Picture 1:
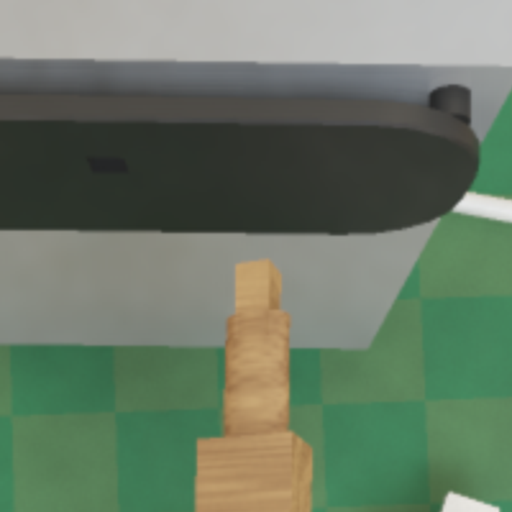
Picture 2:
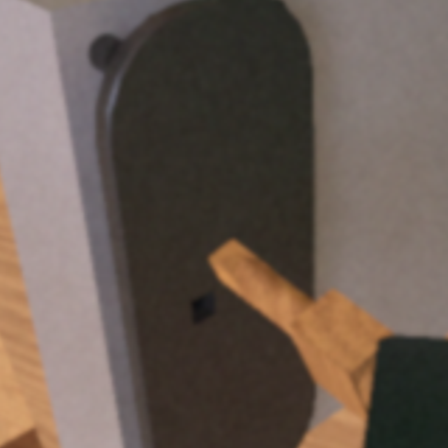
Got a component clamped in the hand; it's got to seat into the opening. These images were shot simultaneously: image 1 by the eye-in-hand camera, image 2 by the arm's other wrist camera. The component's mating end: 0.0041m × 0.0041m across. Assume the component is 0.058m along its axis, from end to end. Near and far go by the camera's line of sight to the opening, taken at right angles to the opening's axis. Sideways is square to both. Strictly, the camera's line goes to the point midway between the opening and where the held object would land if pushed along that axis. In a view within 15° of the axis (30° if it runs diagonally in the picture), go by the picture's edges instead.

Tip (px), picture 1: (258, 268)
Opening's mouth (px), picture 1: (108, 165)
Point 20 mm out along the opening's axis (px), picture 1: (104, 323)
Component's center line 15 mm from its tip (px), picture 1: (256, 390)
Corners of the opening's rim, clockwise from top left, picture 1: (86, 157), (124, 158), (129, 173), (92, 172)
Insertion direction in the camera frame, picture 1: [0.01, -1.00, 0.05]
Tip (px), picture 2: (225, 258)
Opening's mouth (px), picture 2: (203, 307)
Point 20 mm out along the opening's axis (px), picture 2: (293, 363)
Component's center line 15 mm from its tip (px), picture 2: (292, 311)
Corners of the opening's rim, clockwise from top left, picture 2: (190, 301), (214, 289), (216, 313), (193, 326)
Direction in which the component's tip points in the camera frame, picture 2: [-0.68, -0.47, 0.56]
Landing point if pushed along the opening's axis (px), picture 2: (154, 218)
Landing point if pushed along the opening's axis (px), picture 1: (260, 144)

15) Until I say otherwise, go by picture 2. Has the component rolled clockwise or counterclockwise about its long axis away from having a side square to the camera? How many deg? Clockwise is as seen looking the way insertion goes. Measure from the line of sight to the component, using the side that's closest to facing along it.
Hard to tell from this view: probably between 39° clockwise and 2° clockwise. A closer look or another angle would help.

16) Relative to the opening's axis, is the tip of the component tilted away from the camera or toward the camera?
Away

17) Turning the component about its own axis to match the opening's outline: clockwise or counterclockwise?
Clockwise

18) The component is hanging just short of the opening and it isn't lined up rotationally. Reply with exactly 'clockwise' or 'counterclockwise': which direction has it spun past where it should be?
counterclockwise

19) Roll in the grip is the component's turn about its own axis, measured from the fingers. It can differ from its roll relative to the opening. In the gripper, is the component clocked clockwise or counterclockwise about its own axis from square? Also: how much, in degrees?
Counterclockwise, 21°

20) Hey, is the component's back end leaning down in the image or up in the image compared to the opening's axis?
Down

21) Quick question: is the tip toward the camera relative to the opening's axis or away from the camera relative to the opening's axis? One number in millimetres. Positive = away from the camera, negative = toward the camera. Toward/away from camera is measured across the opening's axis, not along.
-19

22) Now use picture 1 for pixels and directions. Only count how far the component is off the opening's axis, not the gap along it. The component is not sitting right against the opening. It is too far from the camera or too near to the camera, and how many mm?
Too near to the camera, by 8 mm.

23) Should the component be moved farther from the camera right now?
Yes
